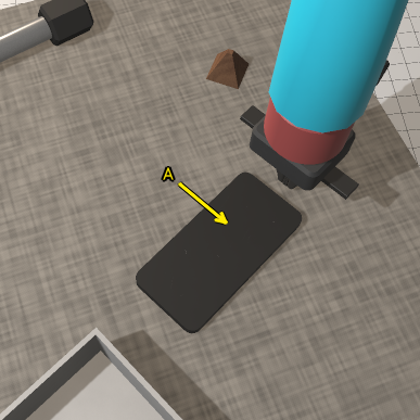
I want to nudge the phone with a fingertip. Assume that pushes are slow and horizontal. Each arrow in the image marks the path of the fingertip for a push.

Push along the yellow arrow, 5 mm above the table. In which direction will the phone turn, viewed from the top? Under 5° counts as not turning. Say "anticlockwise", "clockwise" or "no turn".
clockwise
